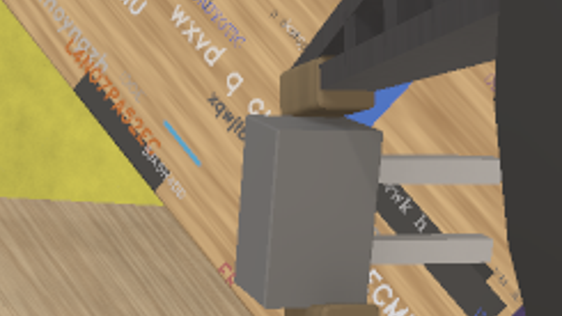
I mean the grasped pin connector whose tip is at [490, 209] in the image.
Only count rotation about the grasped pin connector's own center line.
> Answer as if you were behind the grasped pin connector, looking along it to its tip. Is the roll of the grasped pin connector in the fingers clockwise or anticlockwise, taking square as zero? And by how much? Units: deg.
Clockwise, 15°
